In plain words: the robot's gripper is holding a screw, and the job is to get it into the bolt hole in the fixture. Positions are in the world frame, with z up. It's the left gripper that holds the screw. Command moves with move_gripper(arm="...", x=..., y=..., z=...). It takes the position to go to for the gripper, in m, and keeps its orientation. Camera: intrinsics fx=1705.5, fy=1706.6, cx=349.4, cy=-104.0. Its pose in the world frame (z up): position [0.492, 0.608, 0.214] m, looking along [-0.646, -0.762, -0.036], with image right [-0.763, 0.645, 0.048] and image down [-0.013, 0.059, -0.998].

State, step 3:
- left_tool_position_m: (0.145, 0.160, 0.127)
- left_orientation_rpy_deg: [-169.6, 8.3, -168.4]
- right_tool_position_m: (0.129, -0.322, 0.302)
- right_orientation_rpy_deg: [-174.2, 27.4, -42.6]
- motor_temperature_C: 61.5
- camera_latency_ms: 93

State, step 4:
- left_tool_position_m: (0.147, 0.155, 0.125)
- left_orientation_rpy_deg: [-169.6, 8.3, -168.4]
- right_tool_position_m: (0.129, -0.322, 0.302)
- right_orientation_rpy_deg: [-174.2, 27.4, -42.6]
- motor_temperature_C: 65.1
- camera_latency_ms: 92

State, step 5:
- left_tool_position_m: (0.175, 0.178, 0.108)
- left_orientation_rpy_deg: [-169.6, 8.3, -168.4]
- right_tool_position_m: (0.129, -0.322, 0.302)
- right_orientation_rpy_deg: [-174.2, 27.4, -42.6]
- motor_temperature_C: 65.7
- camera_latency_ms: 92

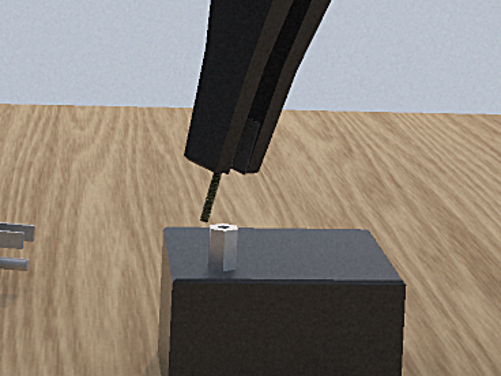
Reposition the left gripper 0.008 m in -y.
move_gripper(arm="left", x=0.175, y=0.170, z=0.108)
